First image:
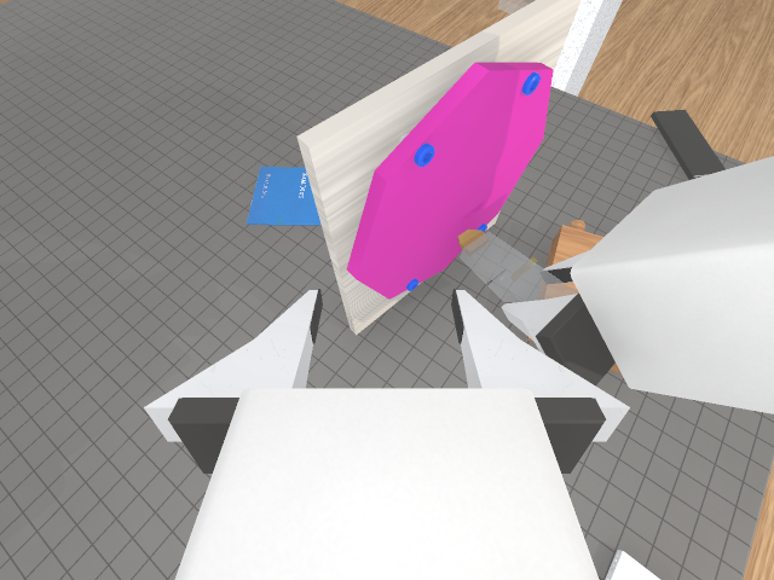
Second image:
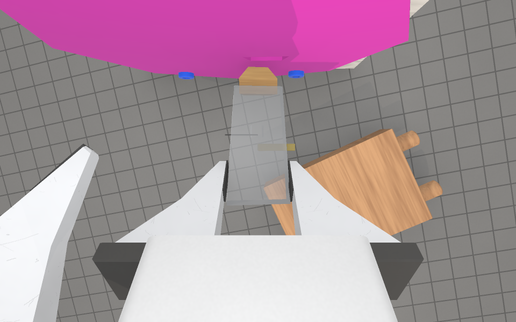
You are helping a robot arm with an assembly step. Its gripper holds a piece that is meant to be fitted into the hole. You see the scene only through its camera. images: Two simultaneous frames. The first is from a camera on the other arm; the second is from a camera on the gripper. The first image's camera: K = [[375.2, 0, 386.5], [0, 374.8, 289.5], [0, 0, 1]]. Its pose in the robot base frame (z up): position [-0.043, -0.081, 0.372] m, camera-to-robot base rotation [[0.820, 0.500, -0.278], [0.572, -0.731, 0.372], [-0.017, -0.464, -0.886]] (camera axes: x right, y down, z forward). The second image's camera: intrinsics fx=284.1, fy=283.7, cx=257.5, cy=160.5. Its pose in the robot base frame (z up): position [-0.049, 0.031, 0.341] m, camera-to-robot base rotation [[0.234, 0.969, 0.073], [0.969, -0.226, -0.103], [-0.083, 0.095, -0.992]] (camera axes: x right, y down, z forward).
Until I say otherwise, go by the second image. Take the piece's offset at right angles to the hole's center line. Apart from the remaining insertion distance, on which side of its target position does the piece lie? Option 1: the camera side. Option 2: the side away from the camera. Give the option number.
2
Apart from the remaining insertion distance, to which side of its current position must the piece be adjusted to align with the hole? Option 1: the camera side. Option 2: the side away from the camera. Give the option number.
1
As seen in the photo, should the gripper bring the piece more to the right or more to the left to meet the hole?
It should bring it more to the right.
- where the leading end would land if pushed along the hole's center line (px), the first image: (462, 234)
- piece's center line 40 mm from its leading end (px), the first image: (528, 288)
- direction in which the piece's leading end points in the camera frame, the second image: [0.00, -1.00, -0.10]
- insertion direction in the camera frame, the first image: [-0.66, -0.66, 0.36]
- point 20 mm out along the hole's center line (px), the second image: (265, 115)
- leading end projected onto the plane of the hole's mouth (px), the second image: (257, 67)
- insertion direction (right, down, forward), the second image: [0.00, -1.00, -0.10]
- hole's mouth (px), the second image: (265, 58)
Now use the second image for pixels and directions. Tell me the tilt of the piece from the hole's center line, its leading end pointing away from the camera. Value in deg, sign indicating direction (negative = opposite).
0
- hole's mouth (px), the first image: (472, 212)
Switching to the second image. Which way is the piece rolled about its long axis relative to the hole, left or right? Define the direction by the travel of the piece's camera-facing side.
right
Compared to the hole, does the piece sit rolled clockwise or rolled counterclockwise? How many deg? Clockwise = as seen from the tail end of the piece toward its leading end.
clockwise, 11°
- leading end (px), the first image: (462, 234)
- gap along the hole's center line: 0 mm
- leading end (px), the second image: (257, 67)
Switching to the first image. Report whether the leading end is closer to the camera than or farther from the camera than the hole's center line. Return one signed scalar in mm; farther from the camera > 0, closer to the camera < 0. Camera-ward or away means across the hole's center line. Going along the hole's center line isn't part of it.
8
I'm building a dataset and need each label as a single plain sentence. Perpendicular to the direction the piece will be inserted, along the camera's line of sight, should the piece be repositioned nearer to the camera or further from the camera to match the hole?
It should be repositioned nearer to the camera.
